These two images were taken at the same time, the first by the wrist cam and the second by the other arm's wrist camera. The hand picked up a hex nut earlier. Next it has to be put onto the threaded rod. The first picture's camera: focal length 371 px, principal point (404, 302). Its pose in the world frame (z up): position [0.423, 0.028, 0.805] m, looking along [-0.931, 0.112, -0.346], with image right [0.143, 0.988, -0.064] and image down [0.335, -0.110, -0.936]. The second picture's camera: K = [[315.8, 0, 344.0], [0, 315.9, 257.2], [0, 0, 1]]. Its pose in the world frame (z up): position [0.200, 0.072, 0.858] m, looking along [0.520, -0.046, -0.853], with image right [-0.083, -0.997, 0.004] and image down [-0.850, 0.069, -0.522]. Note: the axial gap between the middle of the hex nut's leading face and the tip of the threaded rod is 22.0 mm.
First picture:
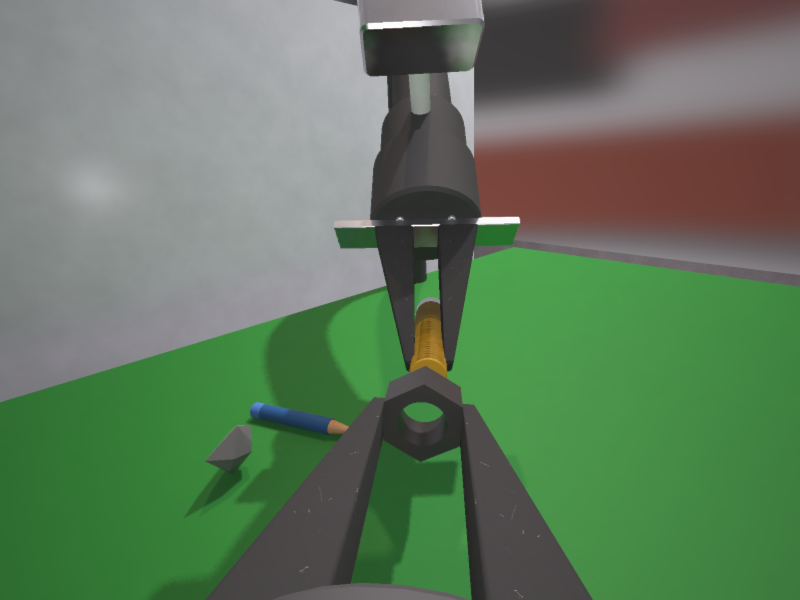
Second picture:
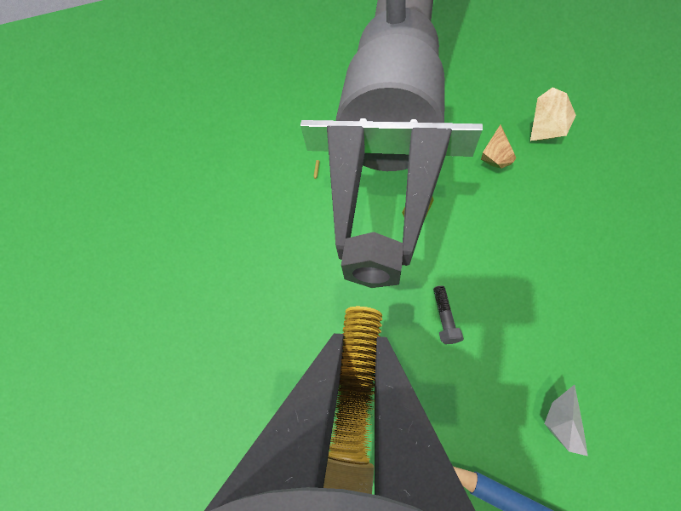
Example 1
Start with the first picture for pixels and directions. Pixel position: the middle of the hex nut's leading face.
(423, 402)
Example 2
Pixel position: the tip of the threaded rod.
(428, 375)
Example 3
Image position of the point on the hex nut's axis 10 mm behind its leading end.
(422, 414)
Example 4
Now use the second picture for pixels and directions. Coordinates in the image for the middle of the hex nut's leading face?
(371, 275)
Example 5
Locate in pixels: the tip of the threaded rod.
(363, 312)
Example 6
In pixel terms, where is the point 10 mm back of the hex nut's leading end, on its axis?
(372, 259)
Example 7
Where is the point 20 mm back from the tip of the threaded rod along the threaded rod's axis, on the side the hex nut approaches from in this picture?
(367, 277)
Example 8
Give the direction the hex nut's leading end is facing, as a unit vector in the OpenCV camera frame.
[-0.15, 0.88, -0.45]
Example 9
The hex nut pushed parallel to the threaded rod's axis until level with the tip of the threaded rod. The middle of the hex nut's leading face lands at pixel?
(366, 313)
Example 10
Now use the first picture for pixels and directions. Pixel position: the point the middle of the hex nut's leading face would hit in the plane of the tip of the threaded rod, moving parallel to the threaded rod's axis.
(425, 379)
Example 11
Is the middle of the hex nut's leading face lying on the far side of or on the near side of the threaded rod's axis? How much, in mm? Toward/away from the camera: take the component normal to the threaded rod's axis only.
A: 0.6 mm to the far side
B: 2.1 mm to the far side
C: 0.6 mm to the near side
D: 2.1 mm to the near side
B
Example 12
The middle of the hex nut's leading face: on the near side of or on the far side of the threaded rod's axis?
Far side
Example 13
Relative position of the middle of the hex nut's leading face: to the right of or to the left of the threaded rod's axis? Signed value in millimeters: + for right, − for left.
-1.4
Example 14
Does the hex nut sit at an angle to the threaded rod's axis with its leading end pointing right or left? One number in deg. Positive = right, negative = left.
0.5
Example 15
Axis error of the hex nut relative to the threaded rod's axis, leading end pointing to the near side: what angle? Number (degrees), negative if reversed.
0.0
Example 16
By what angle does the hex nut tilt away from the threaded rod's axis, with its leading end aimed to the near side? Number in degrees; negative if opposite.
0.0
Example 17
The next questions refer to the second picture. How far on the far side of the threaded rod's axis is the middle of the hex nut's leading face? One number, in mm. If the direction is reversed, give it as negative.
1.9
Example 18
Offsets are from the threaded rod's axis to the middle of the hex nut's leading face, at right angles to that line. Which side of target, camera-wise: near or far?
Far.
